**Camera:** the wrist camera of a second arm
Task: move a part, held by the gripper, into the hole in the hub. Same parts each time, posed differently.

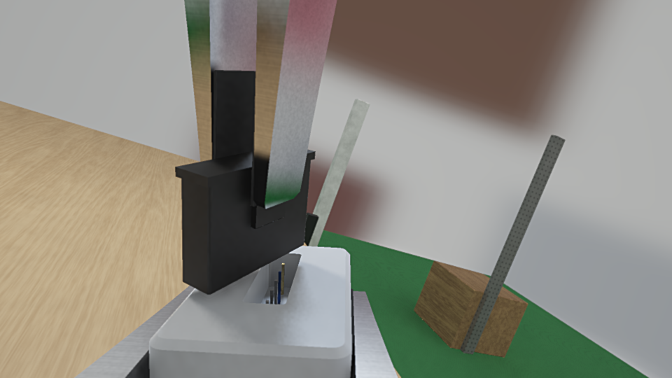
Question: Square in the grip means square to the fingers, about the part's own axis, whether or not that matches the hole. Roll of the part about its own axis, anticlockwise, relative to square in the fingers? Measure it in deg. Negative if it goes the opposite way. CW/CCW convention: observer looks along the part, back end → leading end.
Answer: 0.0
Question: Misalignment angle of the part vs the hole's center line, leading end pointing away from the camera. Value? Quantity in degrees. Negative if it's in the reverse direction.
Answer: 8.5
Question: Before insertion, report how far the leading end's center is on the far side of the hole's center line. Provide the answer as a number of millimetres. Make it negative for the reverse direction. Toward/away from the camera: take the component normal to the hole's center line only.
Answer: -0.4
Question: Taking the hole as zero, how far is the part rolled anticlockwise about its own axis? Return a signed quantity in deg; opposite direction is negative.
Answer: -30.3
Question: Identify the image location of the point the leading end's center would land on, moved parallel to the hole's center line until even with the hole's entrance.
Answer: (249, 275)
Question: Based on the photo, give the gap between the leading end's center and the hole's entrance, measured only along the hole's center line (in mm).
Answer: 3.4

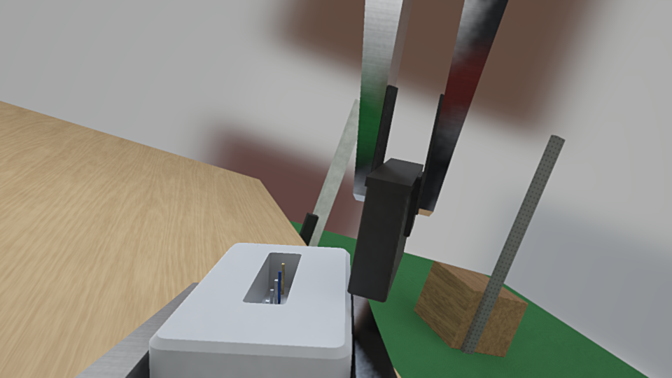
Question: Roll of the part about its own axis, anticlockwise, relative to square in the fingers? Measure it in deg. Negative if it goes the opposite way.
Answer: 0.0
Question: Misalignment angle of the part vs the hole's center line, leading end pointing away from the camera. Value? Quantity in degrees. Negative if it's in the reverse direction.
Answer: 3.3
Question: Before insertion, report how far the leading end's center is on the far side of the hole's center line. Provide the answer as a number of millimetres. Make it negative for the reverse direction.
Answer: 0.1
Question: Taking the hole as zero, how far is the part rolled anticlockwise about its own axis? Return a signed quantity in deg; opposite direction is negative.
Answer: -13.5
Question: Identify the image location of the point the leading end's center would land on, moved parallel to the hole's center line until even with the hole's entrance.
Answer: (378, 278)
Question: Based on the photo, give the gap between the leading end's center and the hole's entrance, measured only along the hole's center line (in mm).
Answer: 2.1

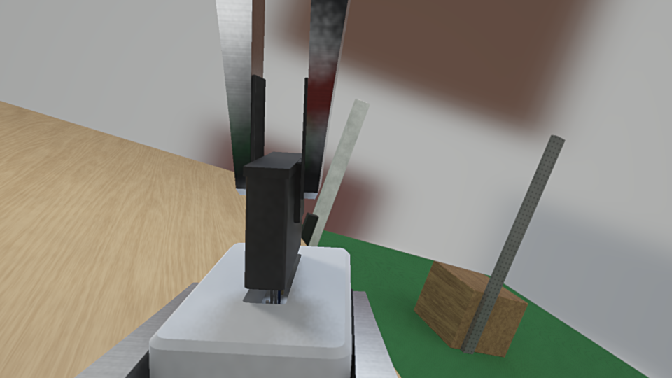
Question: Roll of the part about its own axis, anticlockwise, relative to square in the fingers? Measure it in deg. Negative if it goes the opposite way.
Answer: 0.0
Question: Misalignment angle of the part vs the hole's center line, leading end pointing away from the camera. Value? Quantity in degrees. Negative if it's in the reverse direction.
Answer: 0.0
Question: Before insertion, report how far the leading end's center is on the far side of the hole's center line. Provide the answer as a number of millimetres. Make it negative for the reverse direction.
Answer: 0.0
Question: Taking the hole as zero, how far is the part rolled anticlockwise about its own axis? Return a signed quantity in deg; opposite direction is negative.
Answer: 0.0
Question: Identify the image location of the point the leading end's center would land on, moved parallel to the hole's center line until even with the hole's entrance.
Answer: (276, 274)
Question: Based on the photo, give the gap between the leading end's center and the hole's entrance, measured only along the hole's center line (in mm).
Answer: 2.8

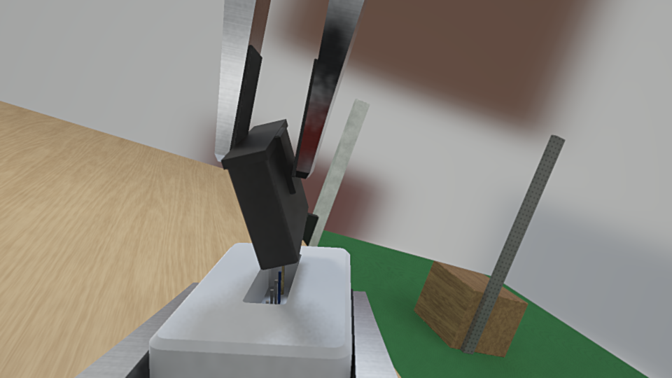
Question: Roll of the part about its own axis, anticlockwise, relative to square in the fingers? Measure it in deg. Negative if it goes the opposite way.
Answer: 3.4
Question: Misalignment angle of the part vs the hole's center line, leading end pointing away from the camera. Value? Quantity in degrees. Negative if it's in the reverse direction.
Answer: 7.5
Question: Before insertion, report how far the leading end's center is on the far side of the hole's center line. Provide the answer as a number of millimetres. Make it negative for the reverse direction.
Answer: 3.6
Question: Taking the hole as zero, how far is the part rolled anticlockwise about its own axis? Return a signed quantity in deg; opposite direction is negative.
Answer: 0.0
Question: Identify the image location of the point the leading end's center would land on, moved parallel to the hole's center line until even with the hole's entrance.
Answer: (286, 269)
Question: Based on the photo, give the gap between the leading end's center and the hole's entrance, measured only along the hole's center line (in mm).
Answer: 9.0

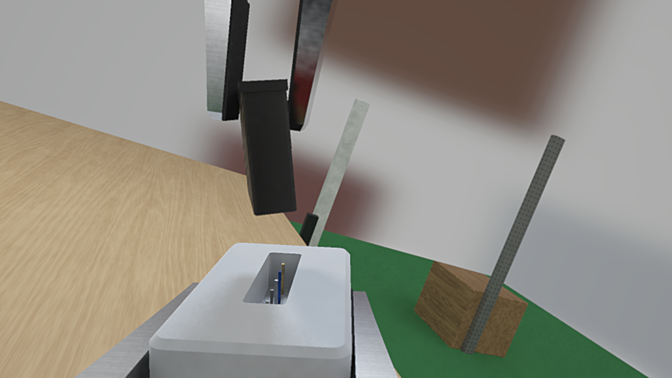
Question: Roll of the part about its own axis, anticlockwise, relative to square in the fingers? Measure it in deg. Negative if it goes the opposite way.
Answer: 14.5
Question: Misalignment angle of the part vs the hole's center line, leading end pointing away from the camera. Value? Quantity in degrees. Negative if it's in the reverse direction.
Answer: -2.1
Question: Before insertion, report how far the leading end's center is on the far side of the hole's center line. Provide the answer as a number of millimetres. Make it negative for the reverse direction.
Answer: -1.7
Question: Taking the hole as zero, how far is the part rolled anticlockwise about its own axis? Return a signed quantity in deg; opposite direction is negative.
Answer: 14.7
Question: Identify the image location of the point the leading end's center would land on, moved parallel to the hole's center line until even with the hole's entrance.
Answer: (267, 277)
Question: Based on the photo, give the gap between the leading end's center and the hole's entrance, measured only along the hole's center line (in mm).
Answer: 18.5
